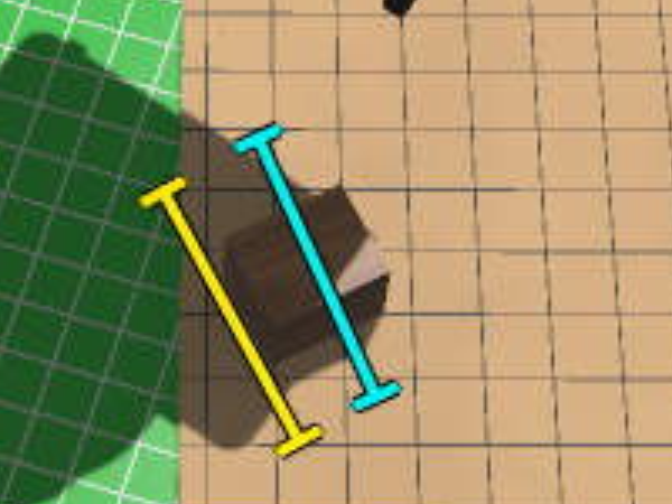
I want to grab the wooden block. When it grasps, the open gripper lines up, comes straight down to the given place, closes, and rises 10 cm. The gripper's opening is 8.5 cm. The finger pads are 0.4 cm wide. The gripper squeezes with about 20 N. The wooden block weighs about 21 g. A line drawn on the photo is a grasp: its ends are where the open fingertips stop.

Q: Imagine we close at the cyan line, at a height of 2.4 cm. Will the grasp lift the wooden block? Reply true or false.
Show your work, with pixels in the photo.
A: Open fingertips: (258, 138) and (375, 396)
Way in: clear.
The fingers overlap it by 0.7 cm from their tips.
Width at the pads: 2.9 cm
Once gripped, the pads press on it about 5° from head-on.
Weight: about 21 g
Center of mass: (305, 275), 0.2 cm horizontally from the middle of where it's gripped
The pads can hold that.
Answer: true
